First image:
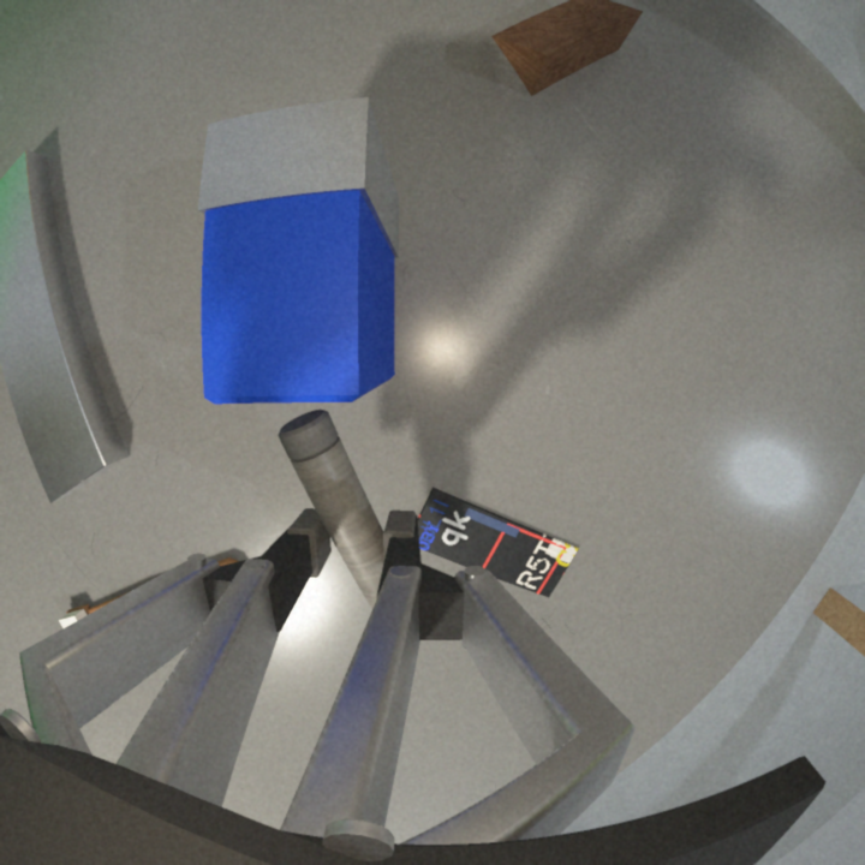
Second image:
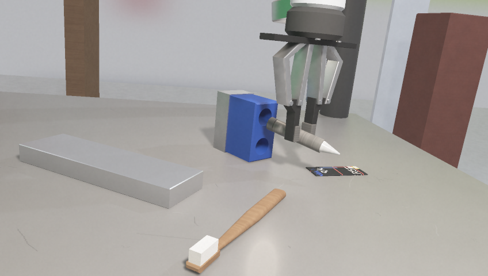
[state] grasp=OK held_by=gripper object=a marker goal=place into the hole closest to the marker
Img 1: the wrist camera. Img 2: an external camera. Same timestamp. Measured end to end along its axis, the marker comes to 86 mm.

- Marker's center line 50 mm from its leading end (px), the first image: x=372, y=563
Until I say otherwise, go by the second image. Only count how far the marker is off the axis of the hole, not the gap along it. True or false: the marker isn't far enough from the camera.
False
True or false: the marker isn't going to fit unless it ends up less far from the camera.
True
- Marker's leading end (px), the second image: x=269, y=122
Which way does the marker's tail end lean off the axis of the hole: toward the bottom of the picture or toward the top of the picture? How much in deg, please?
Down, 5°
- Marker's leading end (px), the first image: x=301, y=420
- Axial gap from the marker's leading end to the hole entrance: 7.2 mm
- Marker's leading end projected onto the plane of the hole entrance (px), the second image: x=264, y=121
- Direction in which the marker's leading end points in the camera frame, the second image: [-0.83, -0.40, 0.40]
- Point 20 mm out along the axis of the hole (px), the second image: x=277, y=121
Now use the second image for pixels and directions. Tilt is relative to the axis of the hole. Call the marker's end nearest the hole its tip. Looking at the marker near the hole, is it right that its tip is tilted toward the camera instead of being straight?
Yes
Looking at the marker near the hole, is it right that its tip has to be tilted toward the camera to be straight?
No
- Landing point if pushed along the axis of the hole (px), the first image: x=300, y=393
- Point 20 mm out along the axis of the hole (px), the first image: x=299, y=472
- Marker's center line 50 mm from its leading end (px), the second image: x=308, y=140
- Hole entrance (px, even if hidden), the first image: x=294, y=395
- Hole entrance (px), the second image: x=265, y=117
